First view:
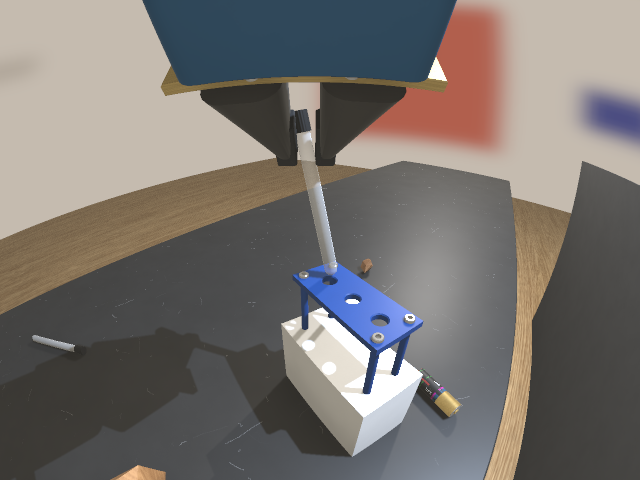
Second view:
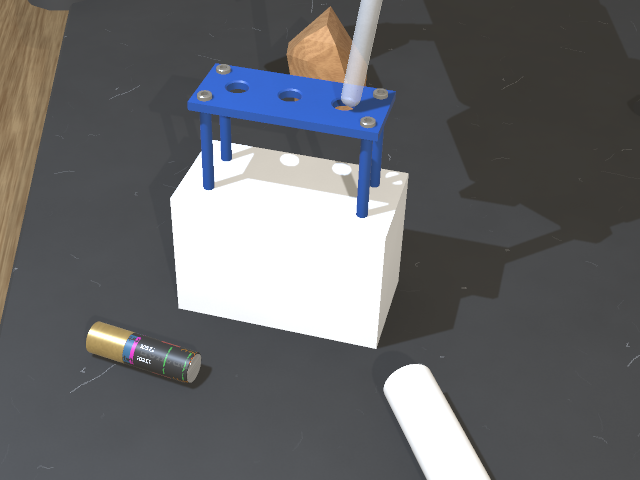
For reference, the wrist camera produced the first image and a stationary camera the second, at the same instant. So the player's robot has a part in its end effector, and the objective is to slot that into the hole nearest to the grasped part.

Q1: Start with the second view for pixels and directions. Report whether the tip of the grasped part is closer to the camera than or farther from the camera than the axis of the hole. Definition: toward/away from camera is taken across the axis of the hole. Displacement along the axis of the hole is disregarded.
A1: Closer
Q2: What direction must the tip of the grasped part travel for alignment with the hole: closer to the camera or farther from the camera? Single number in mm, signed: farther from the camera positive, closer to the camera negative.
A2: 4.7
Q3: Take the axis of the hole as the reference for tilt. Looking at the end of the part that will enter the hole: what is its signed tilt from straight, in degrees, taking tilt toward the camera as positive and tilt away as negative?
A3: 8°
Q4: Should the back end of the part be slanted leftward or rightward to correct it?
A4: It should be slanted leftward.
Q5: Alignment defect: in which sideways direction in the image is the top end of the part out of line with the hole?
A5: Right
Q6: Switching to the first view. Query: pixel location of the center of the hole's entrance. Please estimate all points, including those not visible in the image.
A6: (329,280)
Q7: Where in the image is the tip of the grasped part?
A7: (331,273)
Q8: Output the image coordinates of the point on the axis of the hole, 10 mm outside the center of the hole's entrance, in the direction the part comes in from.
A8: (329,266)
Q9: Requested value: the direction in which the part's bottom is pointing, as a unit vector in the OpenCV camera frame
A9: [0.20, 0.90, 0.39]
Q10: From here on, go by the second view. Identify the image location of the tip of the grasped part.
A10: (349,105)
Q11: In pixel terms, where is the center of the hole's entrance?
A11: (344,103)
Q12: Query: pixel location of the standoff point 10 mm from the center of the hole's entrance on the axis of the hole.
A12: (345,82)
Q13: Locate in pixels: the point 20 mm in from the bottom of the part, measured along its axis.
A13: (359,59)
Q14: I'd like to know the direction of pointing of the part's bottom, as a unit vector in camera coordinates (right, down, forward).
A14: [-0.18, 0.84, 0.51]
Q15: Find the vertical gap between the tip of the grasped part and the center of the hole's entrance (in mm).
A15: 1.9
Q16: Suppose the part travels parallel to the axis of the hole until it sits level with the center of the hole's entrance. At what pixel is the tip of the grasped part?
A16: (348,109)
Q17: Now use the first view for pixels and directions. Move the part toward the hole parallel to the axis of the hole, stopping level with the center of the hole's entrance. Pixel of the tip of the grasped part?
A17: (331,276)
